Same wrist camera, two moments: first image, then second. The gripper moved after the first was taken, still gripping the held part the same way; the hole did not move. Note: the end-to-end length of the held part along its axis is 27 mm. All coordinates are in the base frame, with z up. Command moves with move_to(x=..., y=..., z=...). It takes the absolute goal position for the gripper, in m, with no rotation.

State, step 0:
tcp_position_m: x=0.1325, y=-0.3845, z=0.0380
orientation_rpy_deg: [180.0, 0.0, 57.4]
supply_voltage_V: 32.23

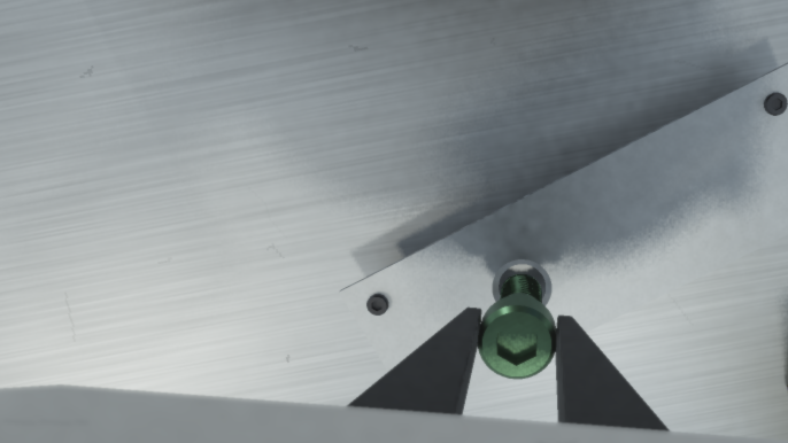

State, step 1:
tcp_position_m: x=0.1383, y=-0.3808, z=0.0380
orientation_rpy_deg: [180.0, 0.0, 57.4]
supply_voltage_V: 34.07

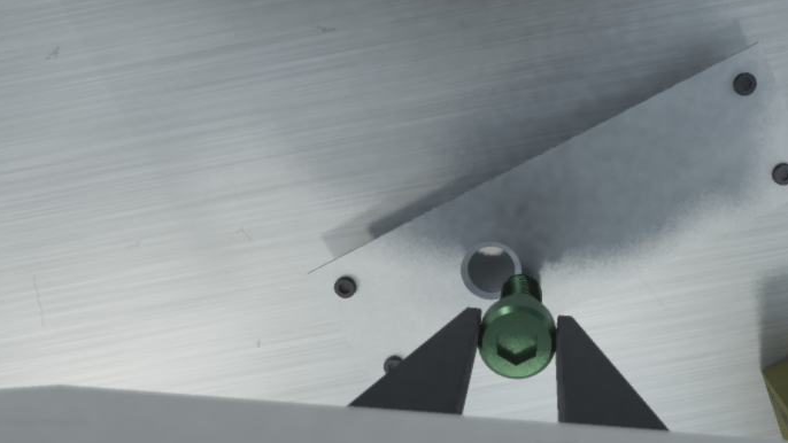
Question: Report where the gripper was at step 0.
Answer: x=0.1325, y=-0.3845, z=0.0380

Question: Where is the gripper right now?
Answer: x=0.1383, y=-0.3808, z=0.0380
